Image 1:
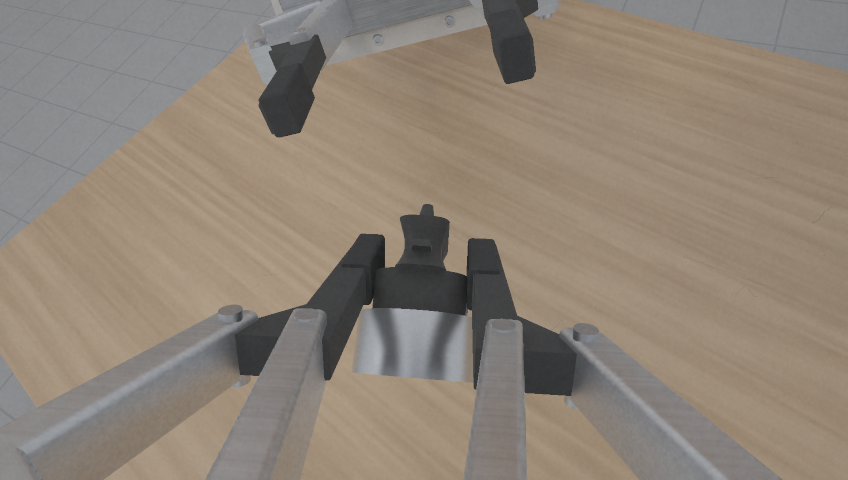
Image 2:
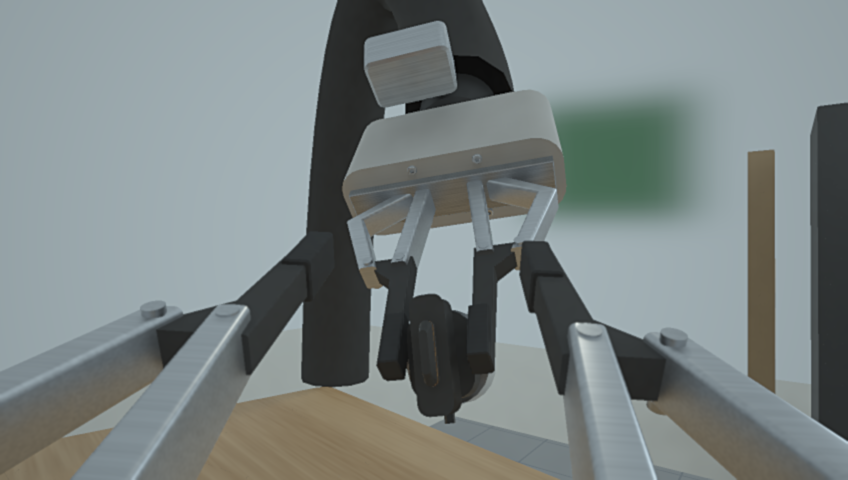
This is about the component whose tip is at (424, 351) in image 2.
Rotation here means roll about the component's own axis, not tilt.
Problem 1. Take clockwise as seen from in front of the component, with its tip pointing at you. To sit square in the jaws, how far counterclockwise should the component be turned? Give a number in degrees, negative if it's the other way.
-2
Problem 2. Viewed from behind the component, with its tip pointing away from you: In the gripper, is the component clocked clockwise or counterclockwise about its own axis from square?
Clockwise
